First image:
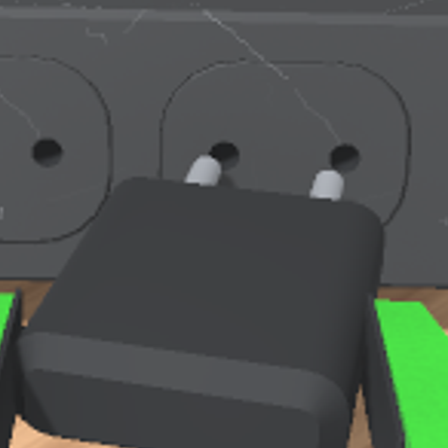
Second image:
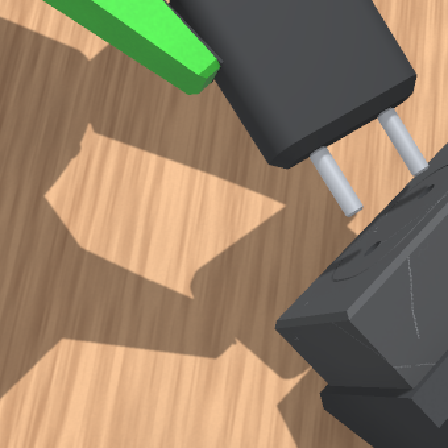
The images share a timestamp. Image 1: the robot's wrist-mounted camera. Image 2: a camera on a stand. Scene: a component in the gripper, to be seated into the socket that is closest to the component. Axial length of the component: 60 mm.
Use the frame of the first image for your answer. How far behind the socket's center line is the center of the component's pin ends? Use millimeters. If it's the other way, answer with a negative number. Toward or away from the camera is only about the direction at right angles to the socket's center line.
0.2

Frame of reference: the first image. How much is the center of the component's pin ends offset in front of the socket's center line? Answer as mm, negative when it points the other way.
-0.2
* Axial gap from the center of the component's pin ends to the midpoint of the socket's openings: 5.7 mm
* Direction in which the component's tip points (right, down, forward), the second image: [0.53, 0.84, 0.13]
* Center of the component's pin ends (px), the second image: (389, 192)
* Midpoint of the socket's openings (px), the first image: (284, 157)
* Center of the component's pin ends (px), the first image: (268, 174)

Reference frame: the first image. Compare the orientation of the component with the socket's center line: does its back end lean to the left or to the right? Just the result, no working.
Left

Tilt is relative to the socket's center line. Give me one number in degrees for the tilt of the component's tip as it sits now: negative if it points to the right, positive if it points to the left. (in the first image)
-14.0°
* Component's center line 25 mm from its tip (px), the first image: (234, 257)

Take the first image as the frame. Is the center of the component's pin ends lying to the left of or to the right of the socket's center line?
Left

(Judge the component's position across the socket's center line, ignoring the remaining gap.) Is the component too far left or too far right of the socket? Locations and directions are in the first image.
left
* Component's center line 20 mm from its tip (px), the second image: (341, 114)
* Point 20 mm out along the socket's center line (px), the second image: (339, 151)
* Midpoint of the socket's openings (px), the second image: (399, 219)

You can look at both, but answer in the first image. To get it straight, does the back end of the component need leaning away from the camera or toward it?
Toward the camera
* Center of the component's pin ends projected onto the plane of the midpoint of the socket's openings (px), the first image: (266, 161)
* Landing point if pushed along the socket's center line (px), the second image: (406, 211)
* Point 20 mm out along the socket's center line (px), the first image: (293, 206)
